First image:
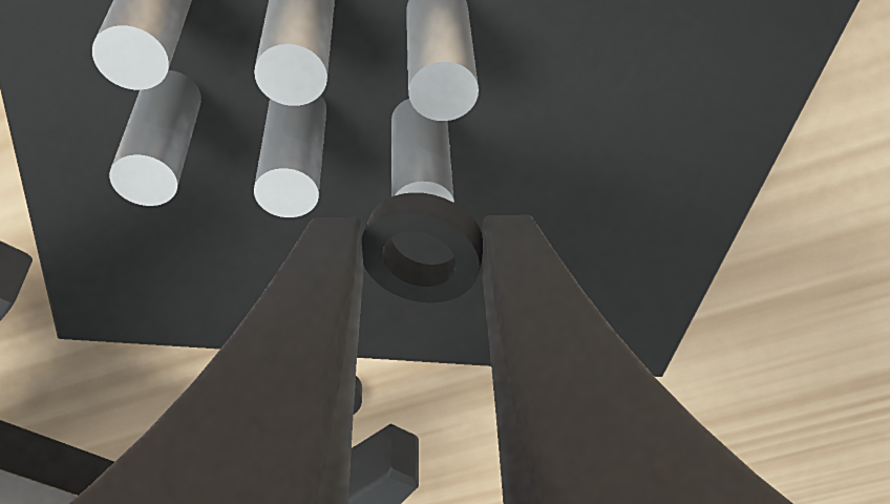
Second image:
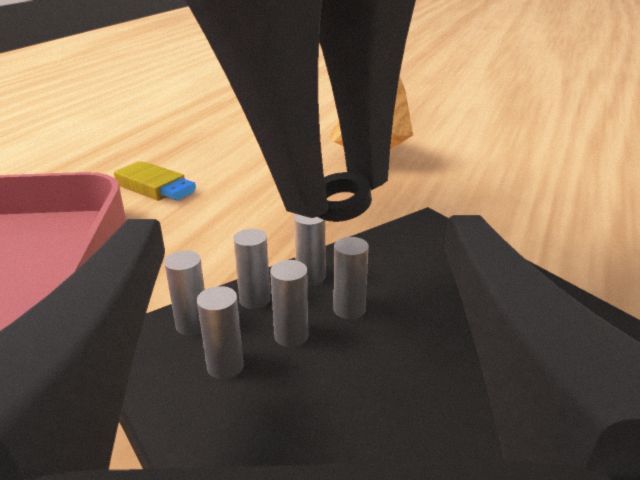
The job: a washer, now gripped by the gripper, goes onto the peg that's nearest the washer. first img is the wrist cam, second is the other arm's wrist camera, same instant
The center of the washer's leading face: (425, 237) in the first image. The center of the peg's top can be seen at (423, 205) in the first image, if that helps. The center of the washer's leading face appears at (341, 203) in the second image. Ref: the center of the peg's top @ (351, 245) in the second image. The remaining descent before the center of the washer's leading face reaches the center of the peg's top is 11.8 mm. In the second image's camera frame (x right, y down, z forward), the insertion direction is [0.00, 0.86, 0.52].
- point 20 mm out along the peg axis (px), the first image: (426, 300)
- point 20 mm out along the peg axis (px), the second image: (353, 180)
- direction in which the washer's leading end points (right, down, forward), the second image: [0.18, 0.76, 0.63]
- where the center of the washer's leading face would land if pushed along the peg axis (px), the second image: (341, 239)
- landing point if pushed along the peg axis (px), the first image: (423, 184)

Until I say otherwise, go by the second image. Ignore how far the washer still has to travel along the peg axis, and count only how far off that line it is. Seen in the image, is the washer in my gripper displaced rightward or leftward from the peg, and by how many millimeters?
Leftward, 3.0 mm

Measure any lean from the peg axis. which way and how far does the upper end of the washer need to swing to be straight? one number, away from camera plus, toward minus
+9°

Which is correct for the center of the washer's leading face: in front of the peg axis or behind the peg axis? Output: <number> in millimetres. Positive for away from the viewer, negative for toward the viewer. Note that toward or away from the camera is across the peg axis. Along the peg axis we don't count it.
2.9

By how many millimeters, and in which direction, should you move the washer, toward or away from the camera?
2.9 mm toward the camera

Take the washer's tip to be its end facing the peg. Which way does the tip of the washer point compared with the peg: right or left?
Right
